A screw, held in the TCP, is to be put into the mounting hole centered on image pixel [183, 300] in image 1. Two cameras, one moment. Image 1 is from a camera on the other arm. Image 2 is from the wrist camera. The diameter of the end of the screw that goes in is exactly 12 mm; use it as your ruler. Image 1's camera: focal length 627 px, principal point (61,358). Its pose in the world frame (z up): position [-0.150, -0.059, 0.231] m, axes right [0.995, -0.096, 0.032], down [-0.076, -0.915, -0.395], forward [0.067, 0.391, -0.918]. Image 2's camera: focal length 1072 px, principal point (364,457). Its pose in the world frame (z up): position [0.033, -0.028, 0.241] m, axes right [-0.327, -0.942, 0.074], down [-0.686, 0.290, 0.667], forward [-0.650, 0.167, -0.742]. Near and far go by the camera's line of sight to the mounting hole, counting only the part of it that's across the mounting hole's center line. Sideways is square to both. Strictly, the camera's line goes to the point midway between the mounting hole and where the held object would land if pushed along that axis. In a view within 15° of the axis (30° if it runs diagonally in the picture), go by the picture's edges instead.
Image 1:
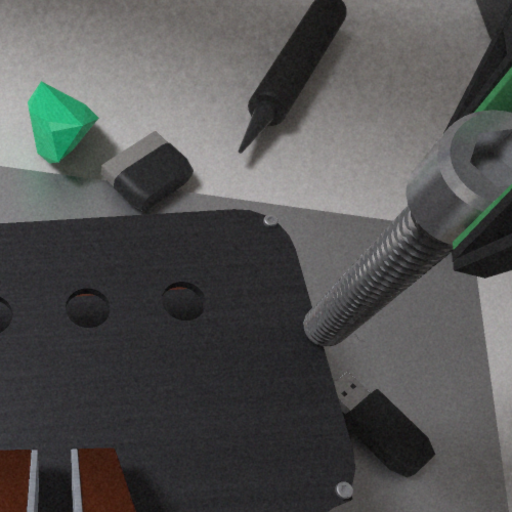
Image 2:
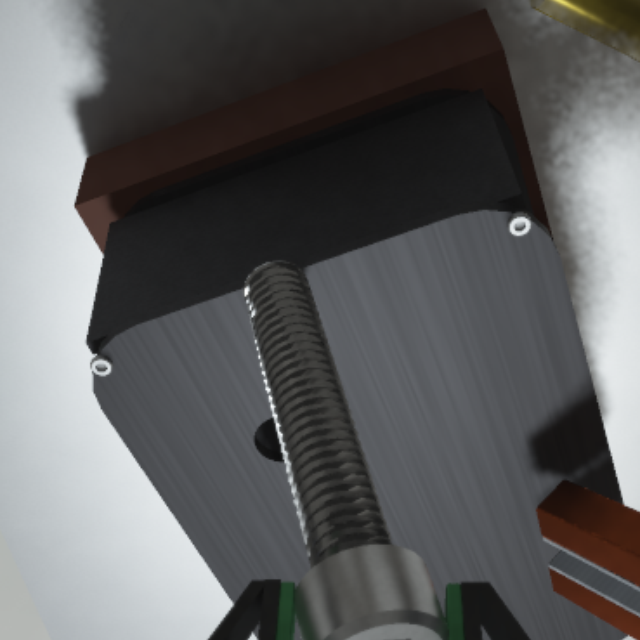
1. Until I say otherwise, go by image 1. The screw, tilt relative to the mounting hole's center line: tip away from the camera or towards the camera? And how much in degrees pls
away, 9 degrees
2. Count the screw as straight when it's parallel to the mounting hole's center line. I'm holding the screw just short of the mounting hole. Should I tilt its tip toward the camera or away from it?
Toward the camera.
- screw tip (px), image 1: (324,327)
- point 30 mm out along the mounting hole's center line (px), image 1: (210,241)
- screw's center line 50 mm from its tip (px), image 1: (409,247)
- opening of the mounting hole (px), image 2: (285,439)
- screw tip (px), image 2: (275,286)
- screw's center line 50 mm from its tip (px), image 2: (332,487)
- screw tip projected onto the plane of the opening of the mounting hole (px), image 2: (275,277)
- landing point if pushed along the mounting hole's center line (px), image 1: (319,332)
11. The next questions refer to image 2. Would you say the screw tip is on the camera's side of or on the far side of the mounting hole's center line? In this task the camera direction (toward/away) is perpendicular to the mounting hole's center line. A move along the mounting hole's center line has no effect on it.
camera's side
